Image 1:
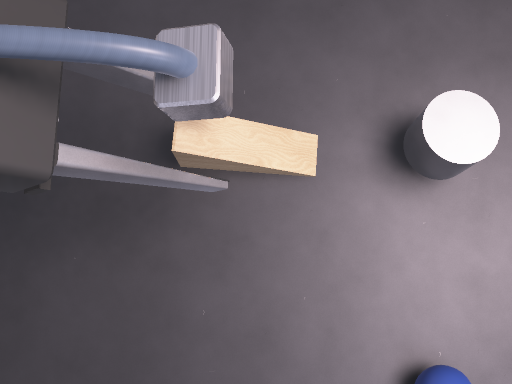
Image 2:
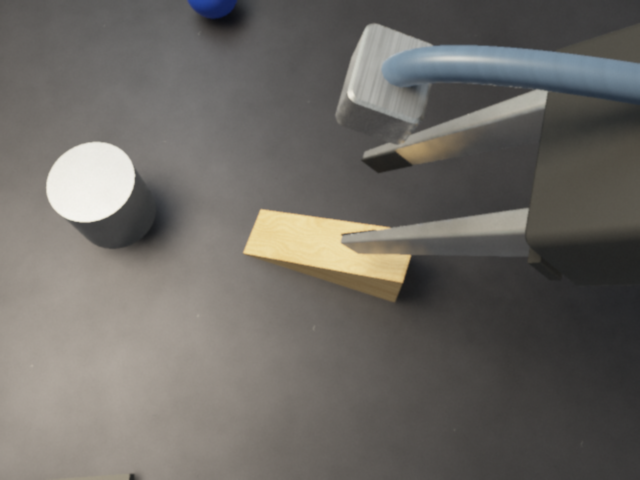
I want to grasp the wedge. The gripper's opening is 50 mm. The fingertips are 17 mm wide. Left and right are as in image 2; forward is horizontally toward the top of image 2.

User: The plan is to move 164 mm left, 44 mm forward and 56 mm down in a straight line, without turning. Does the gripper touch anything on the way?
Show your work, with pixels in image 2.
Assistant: Path of the gripper's tip: [360, 202] to [130, 179]
Height above the table: 68 mm to 12 mm
After 149 mm, a finger hits the steel cylinder at [141, 209].
Answer: Yes
